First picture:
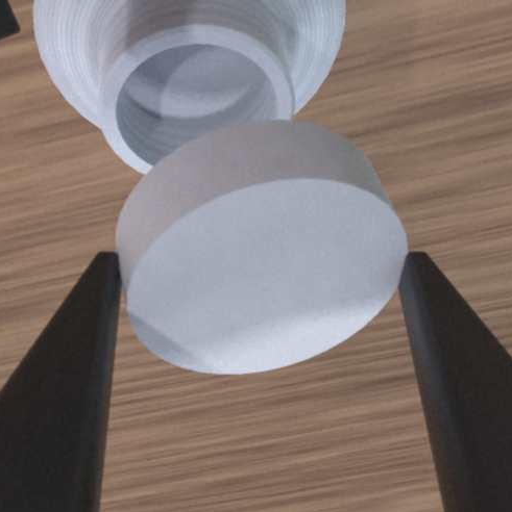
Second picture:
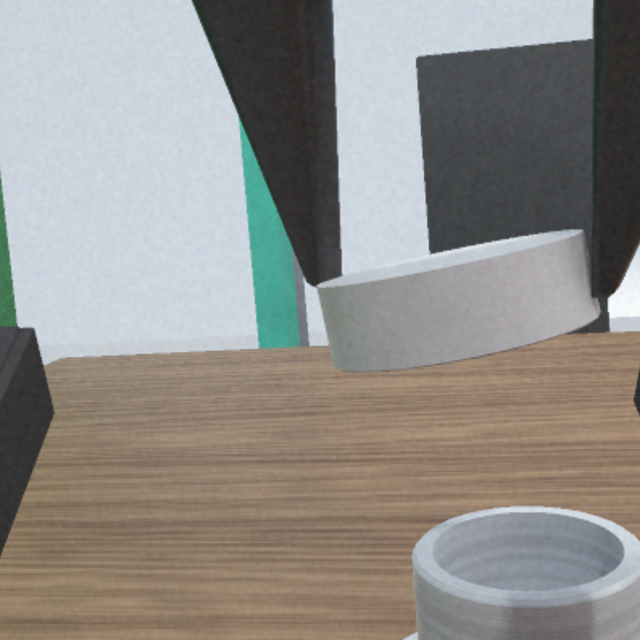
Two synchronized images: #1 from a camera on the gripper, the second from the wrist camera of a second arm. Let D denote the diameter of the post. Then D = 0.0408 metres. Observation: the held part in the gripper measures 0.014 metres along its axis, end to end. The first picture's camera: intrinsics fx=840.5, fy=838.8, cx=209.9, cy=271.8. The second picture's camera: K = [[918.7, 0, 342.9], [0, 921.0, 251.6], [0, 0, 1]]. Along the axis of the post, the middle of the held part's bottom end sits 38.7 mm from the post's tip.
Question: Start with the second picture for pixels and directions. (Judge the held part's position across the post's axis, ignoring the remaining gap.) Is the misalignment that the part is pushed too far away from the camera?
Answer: No

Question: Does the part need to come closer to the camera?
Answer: No.

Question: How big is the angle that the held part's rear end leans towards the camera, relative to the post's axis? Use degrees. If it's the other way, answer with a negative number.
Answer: -2

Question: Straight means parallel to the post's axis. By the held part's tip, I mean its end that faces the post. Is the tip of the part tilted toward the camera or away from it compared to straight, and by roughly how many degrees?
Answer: Toward the camera, 2°

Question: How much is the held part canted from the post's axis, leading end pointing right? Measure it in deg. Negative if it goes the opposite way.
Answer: +8

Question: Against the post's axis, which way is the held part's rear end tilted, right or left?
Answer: left
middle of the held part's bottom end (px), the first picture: [249, 227]
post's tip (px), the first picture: [197, 114]
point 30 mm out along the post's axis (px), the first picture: [204, 215]
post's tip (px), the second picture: [526, 547]
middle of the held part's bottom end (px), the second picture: [464, 337]
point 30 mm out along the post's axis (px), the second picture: [515, 381]
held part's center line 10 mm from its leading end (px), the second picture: [452, 280]
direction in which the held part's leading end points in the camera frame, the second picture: [0.21, 0.98, 0.03]
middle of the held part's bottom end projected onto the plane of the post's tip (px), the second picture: [479, 555]
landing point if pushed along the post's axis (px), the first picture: [232, 92]

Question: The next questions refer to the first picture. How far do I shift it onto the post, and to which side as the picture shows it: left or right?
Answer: 8 mm to the left

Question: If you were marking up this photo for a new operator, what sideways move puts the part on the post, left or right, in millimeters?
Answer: Left, 8 mm
